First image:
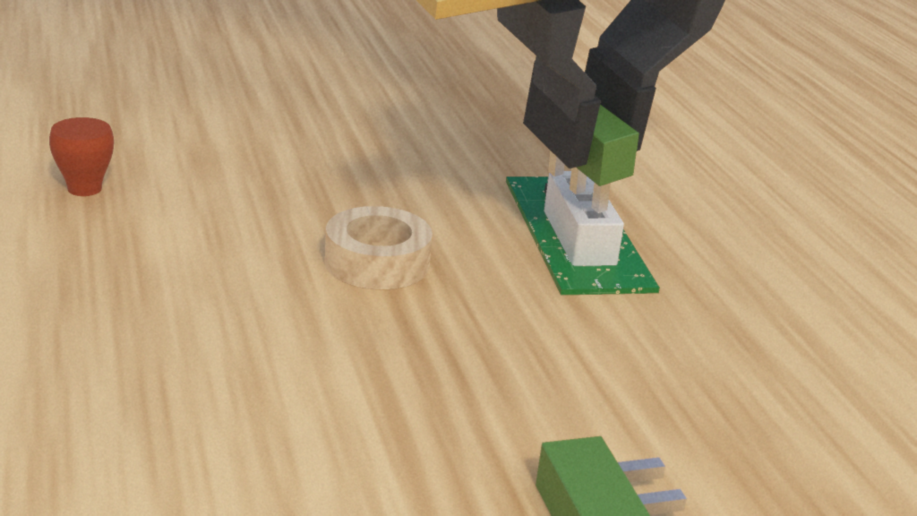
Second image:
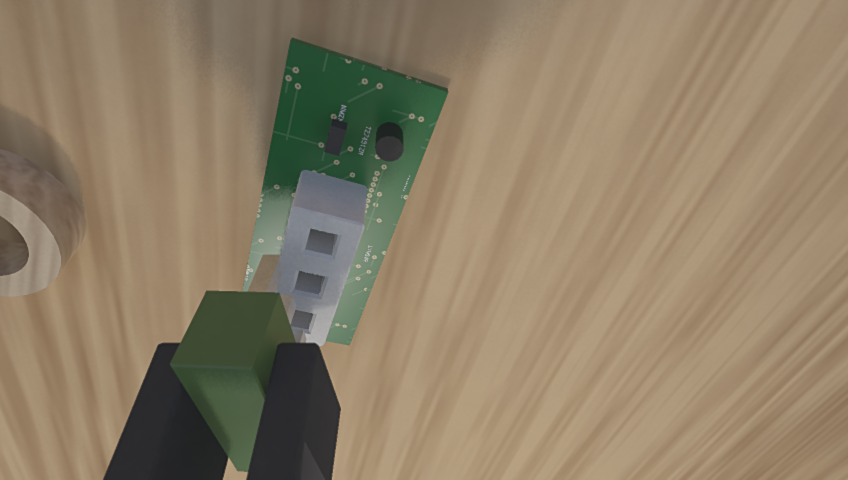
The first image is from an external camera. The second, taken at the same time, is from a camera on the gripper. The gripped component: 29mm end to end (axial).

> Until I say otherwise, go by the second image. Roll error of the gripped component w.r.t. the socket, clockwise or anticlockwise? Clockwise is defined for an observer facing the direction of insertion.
Anticlockwise

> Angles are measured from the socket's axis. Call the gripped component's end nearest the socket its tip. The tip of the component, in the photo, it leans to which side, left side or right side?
right

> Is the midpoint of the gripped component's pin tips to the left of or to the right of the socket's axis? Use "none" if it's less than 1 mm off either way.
Left

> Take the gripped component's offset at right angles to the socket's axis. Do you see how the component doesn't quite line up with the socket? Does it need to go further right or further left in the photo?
It needs to go further right.

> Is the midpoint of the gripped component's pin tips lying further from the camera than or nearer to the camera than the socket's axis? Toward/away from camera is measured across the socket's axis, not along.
Further

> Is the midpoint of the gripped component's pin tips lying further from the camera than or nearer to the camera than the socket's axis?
Further

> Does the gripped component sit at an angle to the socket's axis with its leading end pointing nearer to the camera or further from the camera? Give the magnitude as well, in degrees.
Nearer, 6°

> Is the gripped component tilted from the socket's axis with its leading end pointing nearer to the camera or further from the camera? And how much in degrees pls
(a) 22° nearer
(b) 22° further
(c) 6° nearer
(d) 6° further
c

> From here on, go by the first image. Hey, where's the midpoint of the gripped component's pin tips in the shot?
[577, 190]

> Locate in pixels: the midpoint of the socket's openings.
[585, 196]

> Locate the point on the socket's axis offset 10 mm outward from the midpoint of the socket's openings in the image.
[589, 168]

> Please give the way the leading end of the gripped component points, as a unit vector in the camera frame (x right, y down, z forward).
[-0.03, 0.81, 0.59]

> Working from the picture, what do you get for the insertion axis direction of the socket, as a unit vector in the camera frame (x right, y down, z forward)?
[-0.09, 0.87, 0.48]

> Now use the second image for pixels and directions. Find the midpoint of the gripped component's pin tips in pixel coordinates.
[286, 300]

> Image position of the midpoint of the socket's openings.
[309, 285]

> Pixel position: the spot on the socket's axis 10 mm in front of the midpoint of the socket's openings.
[302, 318]

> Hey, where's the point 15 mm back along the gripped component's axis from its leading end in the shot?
[266, 358]

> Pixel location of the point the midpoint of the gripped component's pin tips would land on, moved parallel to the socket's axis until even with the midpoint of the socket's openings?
[289, 289]

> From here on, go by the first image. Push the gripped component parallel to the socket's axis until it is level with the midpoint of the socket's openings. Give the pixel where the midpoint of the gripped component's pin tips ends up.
[575, 199]

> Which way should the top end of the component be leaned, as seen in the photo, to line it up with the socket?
Right

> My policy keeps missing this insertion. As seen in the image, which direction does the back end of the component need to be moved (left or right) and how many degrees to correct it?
Right, 2 degrees
